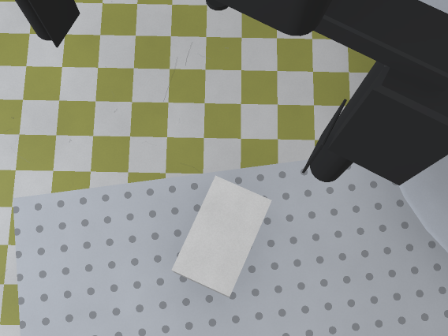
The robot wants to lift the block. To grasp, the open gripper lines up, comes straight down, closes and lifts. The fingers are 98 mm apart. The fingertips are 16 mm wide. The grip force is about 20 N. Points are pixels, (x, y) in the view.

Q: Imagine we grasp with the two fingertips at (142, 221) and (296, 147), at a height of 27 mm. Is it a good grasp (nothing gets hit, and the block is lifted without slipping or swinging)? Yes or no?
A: No
